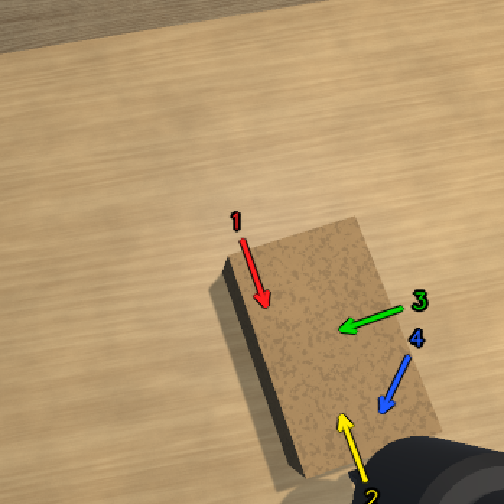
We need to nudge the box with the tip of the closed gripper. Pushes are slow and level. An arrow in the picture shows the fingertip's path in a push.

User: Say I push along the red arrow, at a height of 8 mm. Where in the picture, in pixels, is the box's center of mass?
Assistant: (320, 343)

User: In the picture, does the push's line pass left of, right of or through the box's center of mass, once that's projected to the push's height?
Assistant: Left of it

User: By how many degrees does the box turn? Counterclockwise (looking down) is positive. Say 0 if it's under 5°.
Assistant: 6
